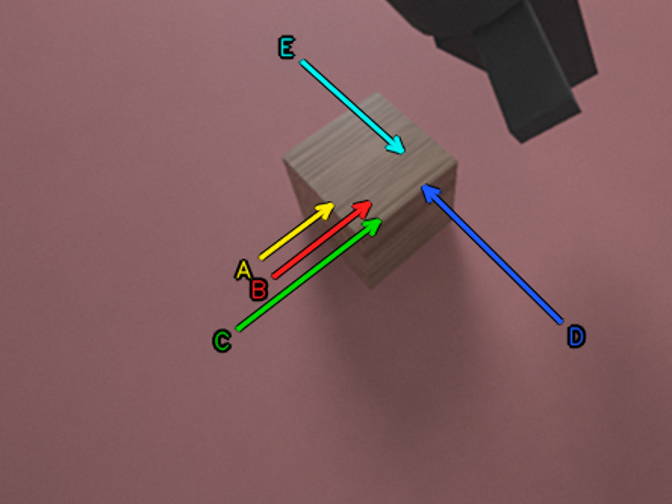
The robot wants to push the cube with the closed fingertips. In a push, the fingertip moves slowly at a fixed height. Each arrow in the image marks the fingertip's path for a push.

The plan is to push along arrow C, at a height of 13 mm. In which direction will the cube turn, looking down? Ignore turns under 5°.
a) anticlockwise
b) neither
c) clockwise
a
